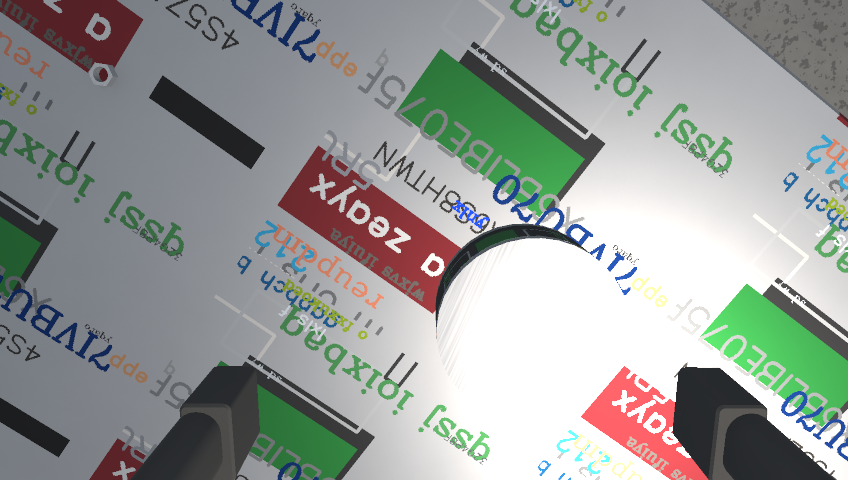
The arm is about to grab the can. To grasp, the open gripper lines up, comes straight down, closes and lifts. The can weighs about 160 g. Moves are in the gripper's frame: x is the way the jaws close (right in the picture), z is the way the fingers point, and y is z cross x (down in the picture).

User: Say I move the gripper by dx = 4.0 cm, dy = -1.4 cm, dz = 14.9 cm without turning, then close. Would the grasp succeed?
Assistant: No.

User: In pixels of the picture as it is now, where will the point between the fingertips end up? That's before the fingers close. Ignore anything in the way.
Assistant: (531, 223)

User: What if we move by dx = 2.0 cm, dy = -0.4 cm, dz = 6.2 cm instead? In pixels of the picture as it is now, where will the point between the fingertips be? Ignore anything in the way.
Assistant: (514, 299)

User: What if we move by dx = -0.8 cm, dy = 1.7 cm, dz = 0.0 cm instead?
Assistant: (431, 469)
